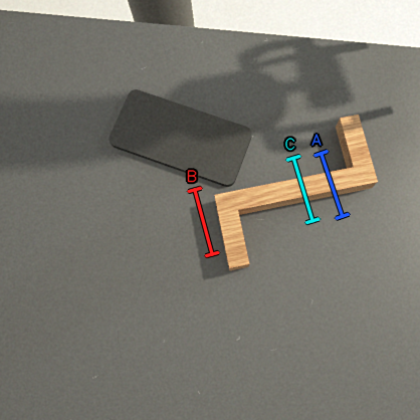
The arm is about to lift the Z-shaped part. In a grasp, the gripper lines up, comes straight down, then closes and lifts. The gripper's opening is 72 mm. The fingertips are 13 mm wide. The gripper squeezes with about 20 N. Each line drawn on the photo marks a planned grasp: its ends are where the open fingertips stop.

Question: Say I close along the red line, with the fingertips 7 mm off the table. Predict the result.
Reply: The fingers miss it, and close on air.
